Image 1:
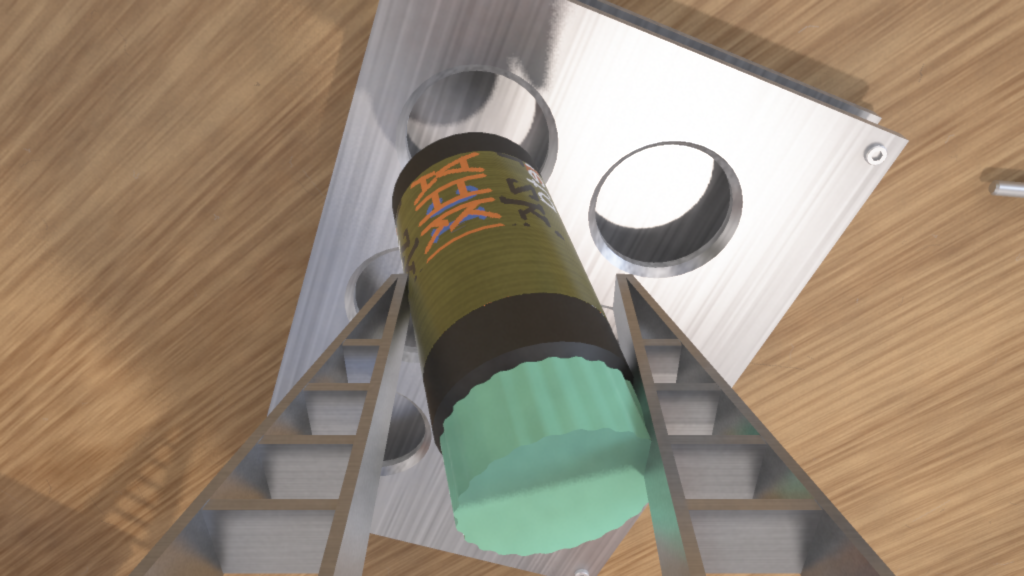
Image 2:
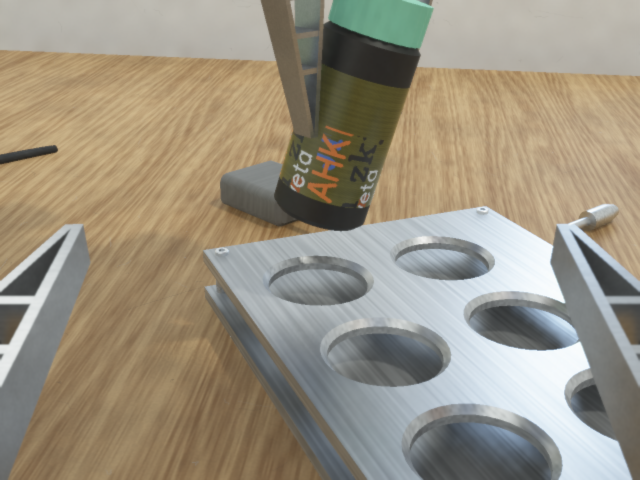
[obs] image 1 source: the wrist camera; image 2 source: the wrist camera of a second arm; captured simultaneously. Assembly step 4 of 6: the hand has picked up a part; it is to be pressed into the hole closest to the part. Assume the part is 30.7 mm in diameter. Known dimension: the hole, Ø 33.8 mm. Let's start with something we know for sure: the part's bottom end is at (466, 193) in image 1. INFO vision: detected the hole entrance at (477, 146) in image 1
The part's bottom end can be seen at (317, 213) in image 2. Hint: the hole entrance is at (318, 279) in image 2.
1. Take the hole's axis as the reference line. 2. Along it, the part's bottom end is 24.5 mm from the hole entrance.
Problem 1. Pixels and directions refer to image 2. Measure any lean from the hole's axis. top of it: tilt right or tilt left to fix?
left
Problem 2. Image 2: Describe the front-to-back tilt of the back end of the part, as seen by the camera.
Leaning away from the camera
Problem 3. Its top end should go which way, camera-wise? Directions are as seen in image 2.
Toward the camera.
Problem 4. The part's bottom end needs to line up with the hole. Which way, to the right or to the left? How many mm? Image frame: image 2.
1 mm right
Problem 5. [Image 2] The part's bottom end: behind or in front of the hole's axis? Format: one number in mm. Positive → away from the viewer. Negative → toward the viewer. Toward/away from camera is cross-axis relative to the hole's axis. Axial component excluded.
-1
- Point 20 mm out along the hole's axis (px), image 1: (473, 182)
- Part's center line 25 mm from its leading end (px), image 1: (491, 272)
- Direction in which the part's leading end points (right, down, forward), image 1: [-0.22, -0.66, 0.72]
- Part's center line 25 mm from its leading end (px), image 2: (340, 141)
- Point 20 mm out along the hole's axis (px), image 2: (319, 224)
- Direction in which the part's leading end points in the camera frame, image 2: [-0.29, 0.89, 0.35]
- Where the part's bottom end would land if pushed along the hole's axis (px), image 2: (316, 280)
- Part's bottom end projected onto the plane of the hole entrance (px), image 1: (472, 147)
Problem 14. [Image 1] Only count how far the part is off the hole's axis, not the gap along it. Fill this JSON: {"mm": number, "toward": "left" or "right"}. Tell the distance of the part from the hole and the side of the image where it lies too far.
{"mm": 1, "toward": "left"}
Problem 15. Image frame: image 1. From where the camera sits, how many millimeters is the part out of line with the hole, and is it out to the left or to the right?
1 mm, to the left
